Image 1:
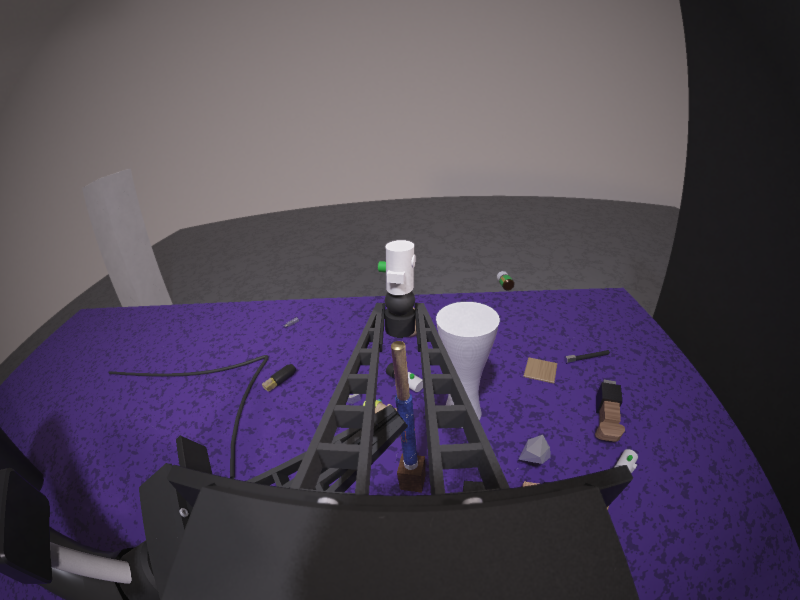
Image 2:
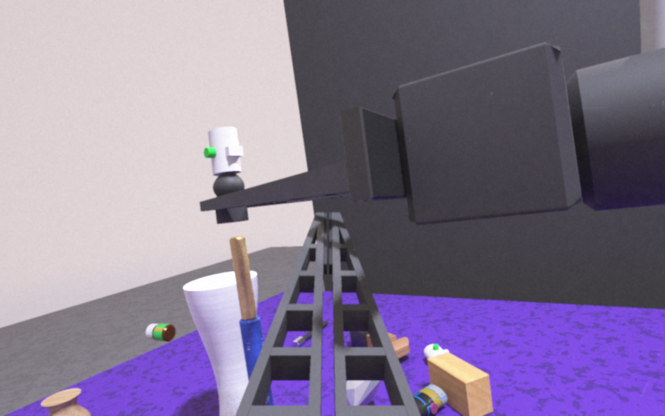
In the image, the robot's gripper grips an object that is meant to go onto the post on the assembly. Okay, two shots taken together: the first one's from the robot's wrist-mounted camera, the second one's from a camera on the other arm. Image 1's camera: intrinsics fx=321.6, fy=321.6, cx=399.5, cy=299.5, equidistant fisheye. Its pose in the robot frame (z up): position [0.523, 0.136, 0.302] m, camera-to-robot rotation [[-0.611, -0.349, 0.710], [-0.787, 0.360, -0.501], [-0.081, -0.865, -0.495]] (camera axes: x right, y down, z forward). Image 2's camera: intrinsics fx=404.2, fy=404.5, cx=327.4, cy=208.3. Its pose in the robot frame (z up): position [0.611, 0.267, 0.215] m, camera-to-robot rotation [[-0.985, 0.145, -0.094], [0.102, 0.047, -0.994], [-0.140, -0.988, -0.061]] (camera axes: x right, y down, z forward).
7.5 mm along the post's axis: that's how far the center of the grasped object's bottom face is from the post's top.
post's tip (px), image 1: (397, 344)
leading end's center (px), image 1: (400, 329)
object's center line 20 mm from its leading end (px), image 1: (400, 297)
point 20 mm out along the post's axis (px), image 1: (394, 313)
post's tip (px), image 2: (236, 237)
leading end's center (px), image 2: (233, 222)
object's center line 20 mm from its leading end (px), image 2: (228, 183)
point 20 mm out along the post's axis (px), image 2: (230, 198)
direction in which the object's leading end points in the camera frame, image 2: [0.12, 0.99, -0.02]
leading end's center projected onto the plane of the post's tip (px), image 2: (235, 236)
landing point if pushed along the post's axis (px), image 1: (401, 340)
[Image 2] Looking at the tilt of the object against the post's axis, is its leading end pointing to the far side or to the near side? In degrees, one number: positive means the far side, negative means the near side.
-5
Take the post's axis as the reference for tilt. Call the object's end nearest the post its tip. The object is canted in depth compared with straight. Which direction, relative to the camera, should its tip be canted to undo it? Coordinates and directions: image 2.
Away from the camera
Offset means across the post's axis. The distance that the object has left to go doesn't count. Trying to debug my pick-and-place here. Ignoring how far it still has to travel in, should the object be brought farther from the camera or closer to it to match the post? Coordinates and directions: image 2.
Closer
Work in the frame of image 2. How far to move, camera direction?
3.4 mm toward the camera.
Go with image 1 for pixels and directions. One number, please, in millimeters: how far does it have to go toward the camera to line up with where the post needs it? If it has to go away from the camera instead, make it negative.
+2.8 mm
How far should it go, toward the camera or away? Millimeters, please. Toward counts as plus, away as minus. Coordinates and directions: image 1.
+2.8 mm
